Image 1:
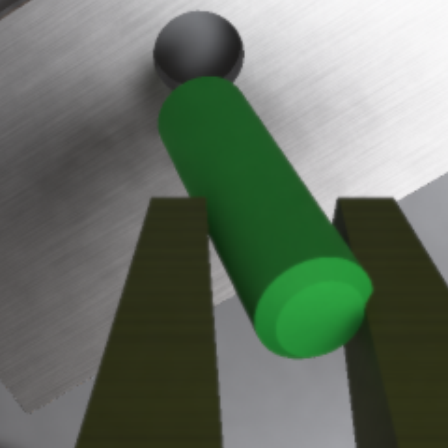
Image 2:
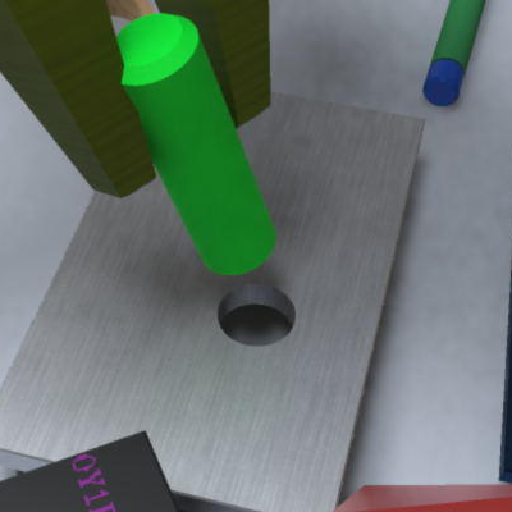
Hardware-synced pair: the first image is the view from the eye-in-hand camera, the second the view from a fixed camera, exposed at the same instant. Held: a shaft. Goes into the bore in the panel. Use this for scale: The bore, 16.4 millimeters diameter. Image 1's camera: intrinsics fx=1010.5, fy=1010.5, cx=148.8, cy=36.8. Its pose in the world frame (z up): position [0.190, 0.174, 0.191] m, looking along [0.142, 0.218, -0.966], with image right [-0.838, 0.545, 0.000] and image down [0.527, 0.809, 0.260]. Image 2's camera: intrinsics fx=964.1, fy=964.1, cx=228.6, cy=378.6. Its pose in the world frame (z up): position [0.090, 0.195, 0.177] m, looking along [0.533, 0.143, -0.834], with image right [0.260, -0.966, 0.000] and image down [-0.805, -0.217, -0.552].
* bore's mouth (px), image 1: [198, 54]

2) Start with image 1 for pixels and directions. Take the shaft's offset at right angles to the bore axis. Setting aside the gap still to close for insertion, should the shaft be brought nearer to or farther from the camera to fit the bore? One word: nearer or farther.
nearer

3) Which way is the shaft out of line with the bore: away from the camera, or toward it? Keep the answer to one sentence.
It is out of line away from the camera.
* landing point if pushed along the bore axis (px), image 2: [240, 297]
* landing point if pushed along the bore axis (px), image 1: [195, 84]
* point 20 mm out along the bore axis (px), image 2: [259, 250]
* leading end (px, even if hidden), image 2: [240, 249]

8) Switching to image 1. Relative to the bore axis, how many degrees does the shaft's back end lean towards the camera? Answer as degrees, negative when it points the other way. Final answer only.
-12

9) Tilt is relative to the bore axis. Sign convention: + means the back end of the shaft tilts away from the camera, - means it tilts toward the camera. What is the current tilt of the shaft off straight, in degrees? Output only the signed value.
+12
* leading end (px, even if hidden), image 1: [199, 112]

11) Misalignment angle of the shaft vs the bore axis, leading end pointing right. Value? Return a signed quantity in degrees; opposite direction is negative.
-12

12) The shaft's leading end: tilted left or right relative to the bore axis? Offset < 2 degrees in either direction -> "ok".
left
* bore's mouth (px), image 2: [256, 314]
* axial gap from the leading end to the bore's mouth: 15 mm
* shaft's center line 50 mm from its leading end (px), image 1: [311, 304]
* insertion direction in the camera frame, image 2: [0.00, 0.55, 0.83]

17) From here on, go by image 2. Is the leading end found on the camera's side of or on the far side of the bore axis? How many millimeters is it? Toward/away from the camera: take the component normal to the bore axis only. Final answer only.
far side, 4 mm

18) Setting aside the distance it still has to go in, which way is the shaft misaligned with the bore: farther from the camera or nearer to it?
Farther
